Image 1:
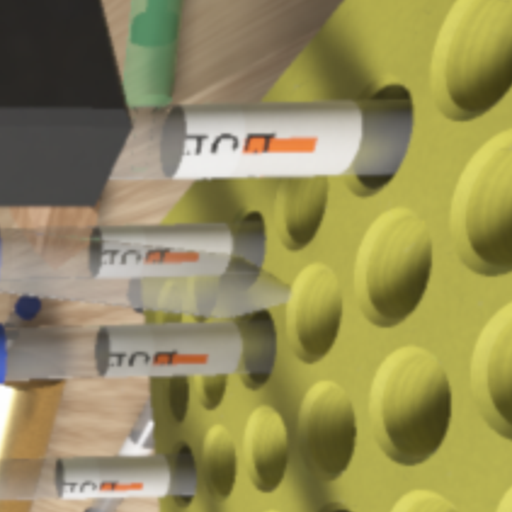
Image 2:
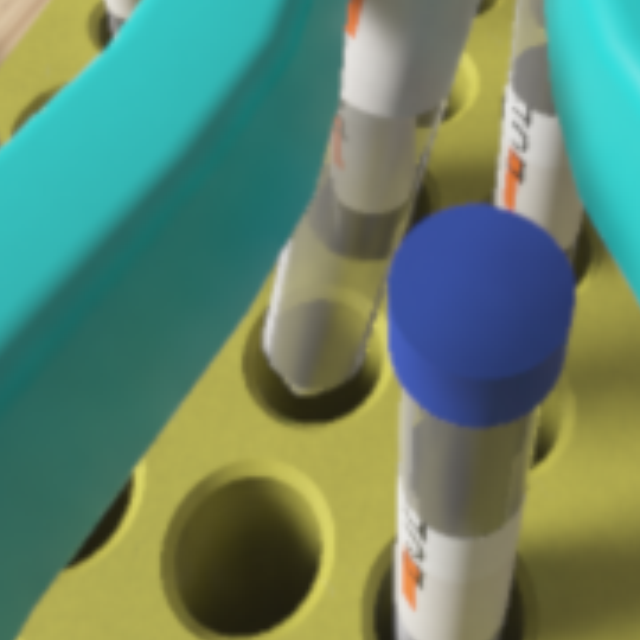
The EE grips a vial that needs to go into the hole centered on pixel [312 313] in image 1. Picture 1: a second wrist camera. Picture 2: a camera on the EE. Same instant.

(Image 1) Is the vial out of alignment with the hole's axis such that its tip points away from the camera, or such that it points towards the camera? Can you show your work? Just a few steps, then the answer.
If it were straight, the vial would be seen about 62° from end-on
It's seen about 68° from end-on
Its tail end leans 68 - 62 = 6° away from the camera, so its tip points towards the camera
Answer: towards
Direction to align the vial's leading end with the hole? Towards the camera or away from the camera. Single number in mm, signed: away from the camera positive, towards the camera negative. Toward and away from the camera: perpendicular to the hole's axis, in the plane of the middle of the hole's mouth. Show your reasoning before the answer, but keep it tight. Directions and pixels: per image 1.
Image 1: tip at [288, 293], hole at [312, 313]
Image 2: tip at [304, 383], hole at [318, 354]
Let g be the gap along the axis, d the offset away from image 1's camera, and s the offset downward in image 1
s ≈ -3.0 mm
In image 1 it looks 3.1 mm out along the axis: 0.87 g + 0.49 d + 0.01 s = 3.1
In image 2 it looks -1.5 mm across the axis (right is positive): 0.67 d - 0.75 s = -1.5
Solving: g = 6.8 mm, d = -5.6 mm
Answer: +5.6
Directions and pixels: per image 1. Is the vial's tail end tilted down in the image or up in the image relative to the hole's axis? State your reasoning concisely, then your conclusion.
Tip at [288, 293]
30 mm back along its center line: [79, 269]
If it were straight, that would be at [80, 299]
The difference has a component of 30.2 px up in the image
At about 7.1 px/mm, that's 30.2 / 7.1 = 4.3 mm
Its tail end leans asin(4.3 / 30) = 8° that way, so its tip points down in the image
Answer: up
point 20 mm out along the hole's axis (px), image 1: [181, 317]
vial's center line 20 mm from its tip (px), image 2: [336, 262]
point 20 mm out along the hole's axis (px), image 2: [310, 238]
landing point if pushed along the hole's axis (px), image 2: [307, 418]
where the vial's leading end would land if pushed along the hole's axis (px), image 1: [335, 292]
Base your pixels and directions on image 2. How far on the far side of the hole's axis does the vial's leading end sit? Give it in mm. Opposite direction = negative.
-6.1
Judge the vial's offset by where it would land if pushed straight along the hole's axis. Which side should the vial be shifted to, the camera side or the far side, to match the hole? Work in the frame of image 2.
The far side, 6.1 mm.
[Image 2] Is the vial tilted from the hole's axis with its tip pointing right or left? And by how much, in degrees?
10° left
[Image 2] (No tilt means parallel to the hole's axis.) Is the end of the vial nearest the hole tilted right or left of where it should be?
left
